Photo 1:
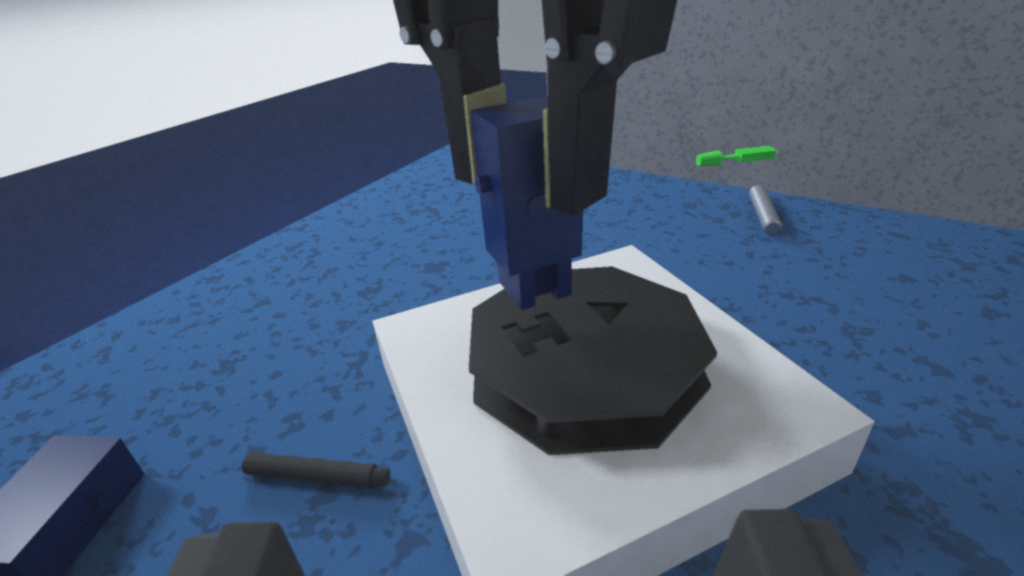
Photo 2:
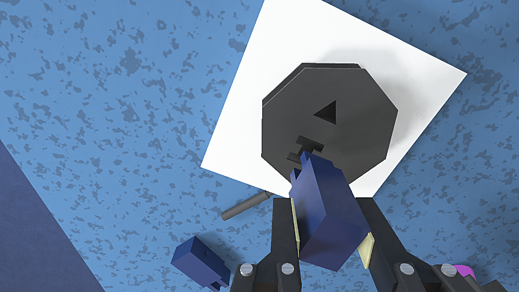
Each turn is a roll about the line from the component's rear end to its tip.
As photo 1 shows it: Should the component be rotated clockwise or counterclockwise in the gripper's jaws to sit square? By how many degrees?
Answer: Counterclockwise, 24°
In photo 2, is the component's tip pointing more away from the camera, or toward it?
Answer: Away
